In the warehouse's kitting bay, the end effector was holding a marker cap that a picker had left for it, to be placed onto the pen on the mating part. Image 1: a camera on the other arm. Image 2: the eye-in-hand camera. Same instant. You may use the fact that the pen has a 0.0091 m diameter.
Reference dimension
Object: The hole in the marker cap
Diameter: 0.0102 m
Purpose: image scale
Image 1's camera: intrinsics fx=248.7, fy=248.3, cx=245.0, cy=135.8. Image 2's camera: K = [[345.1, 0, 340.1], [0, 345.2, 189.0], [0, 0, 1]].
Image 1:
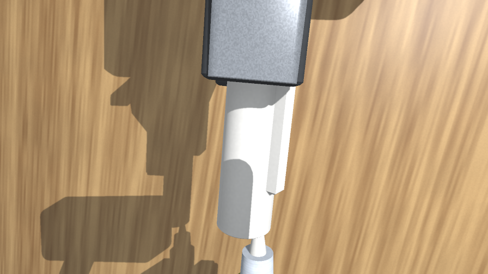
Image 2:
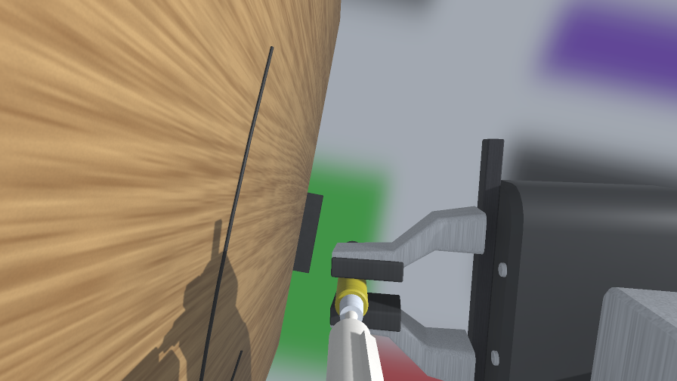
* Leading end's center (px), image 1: [243, 224]
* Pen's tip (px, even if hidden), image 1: [258, 231]
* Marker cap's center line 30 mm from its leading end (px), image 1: [254, 109]
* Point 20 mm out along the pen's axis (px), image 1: [261, 155]
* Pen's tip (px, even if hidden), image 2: [351, 324]
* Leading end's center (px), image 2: [349, 338]
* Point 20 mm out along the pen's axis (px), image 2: [350, 361]
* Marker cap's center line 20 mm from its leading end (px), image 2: [351, 374]
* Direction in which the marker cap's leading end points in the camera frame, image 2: [0.00, -0.07, 1.00]
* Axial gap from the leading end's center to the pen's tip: 1.5 mm
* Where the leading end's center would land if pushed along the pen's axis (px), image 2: [349, 335]
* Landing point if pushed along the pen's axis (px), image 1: [243, 230]
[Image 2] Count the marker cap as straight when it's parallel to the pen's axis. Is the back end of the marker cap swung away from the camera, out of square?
No
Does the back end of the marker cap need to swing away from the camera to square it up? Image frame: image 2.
Yes
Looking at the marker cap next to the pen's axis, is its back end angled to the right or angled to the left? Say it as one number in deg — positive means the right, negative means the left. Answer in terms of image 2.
2
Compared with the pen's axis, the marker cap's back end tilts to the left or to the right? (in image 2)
Right
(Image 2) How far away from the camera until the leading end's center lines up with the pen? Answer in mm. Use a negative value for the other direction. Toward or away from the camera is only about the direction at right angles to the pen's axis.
-3.9
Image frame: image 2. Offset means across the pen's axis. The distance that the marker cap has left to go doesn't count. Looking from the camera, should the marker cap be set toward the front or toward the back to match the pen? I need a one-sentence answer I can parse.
It should be set toward the front.
